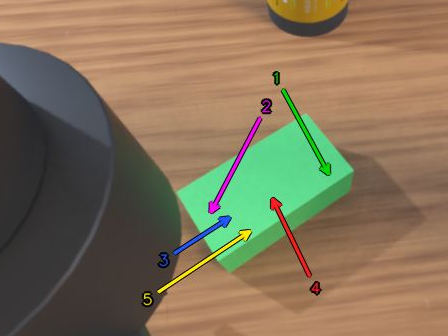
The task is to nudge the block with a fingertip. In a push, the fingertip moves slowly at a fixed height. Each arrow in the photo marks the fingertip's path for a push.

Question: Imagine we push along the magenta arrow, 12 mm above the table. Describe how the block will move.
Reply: It slides, and turns counterclockwise by about 20° (seen from above).
